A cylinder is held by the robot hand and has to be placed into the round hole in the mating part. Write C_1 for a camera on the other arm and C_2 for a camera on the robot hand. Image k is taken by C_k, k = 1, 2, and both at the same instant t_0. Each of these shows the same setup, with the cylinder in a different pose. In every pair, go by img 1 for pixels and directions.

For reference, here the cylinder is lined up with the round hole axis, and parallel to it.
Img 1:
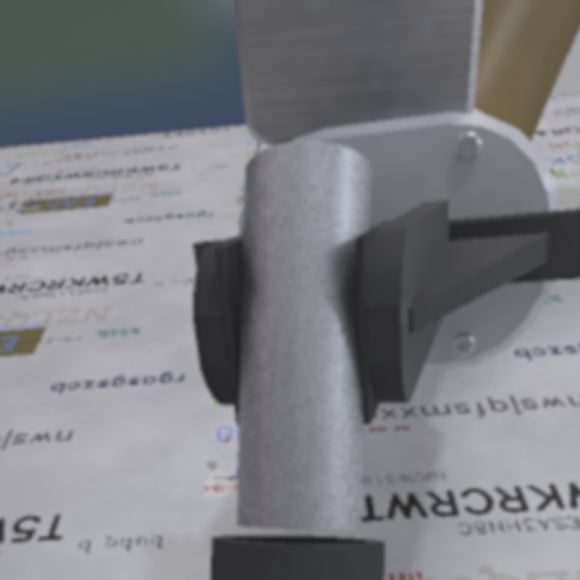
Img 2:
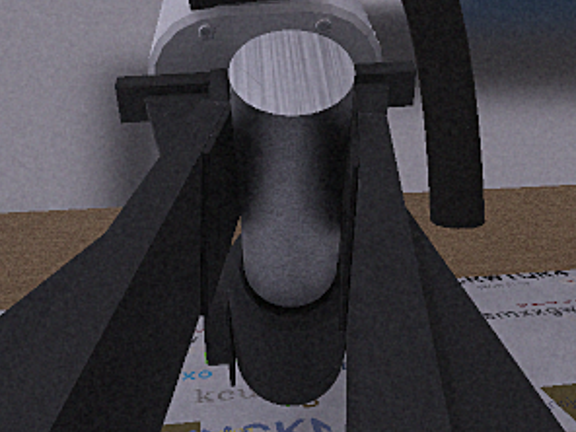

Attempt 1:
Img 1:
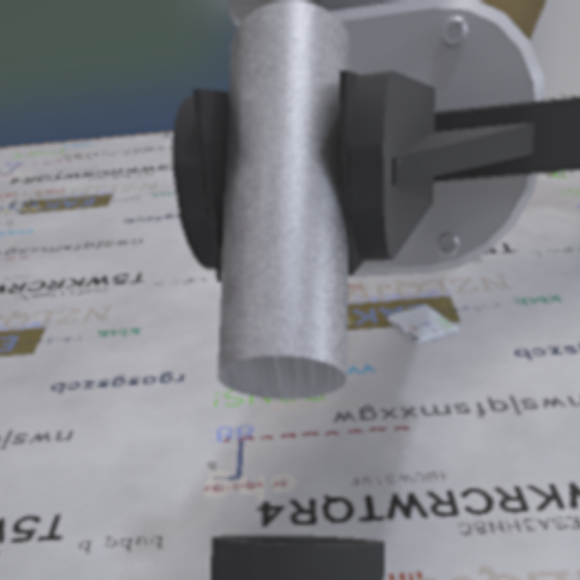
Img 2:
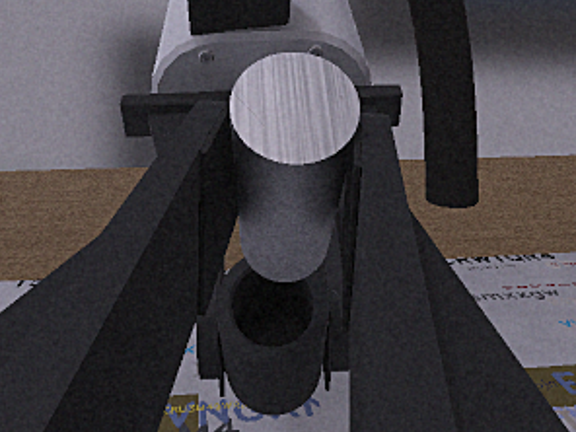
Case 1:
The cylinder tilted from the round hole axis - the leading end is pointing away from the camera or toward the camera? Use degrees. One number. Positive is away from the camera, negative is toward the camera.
-9

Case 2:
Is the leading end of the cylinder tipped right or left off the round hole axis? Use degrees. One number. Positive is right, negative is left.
0
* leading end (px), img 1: [281, 379]

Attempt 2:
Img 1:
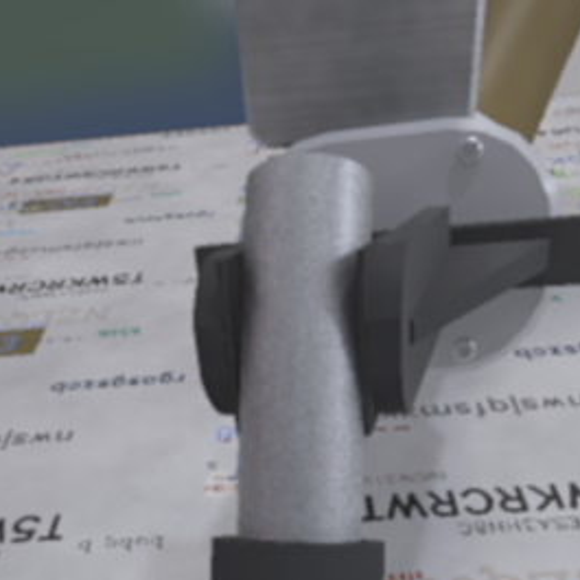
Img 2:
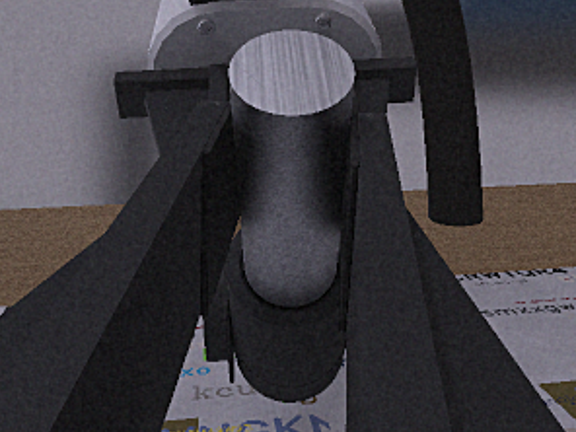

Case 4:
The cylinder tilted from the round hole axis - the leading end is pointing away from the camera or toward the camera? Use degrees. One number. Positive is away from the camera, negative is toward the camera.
0

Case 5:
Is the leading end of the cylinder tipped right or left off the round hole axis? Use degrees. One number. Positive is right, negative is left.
0
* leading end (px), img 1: [298, 538]

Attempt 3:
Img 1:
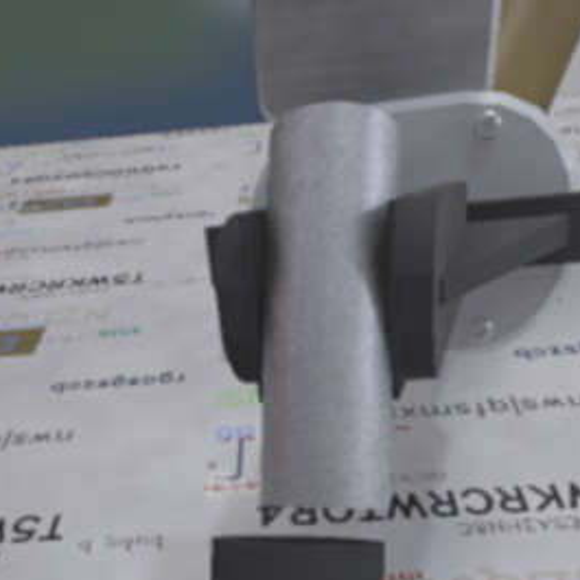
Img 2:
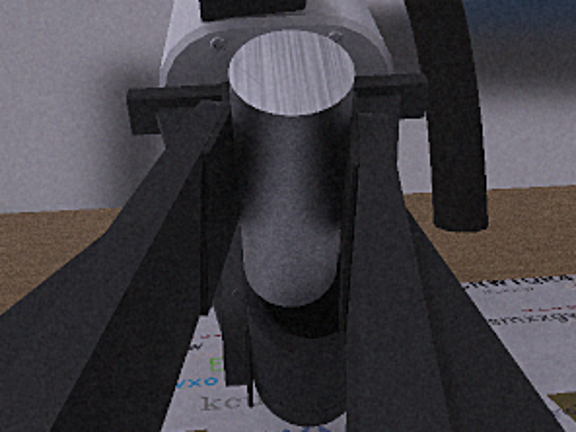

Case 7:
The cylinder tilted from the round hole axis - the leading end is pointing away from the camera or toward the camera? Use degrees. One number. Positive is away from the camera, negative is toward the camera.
0

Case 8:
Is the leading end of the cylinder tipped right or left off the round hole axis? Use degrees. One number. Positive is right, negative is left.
0
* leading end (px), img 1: [323, 507]

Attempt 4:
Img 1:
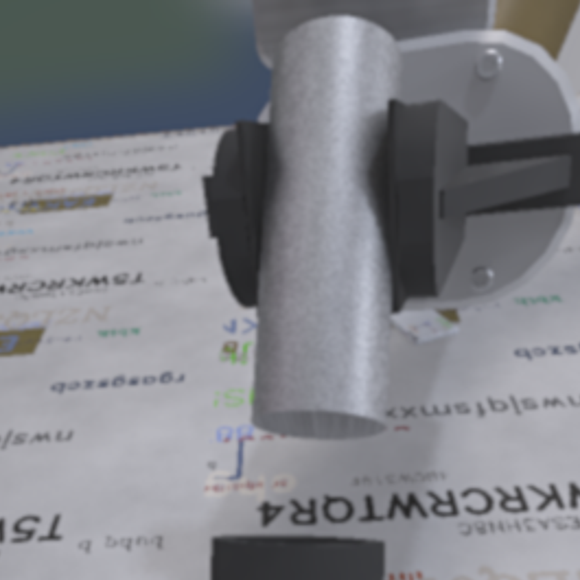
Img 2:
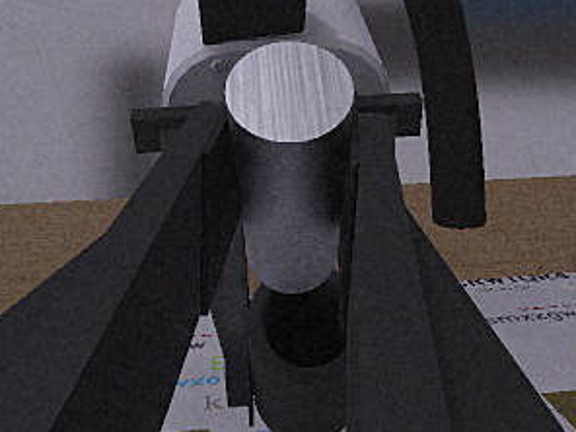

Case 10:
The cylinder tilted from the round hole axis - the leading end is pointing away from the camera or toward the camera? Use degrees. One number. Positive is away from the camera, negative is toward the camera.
-6

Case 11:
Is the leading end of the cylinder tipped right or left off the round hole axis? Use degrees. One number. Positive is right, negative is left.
-1
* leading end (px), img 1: [317, 426]

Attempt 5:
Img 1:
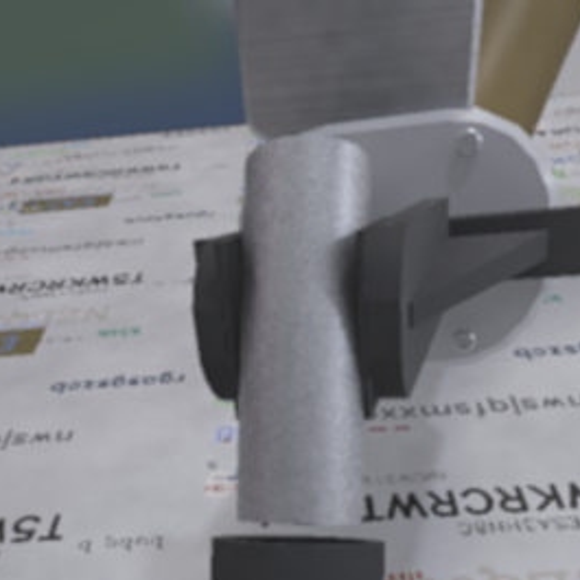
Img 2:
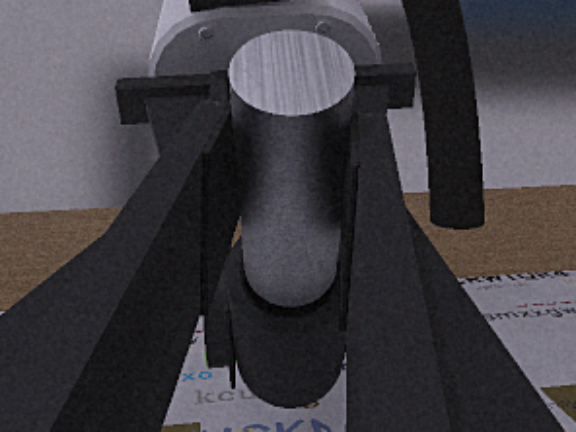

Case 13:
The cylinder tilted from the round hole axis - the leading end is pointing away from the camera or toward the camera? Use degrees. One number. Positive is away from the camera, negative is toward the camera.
0

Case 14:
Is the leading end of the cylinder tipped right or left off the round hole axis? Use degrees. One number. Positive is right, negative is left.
0
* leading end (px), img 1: [298, 522]
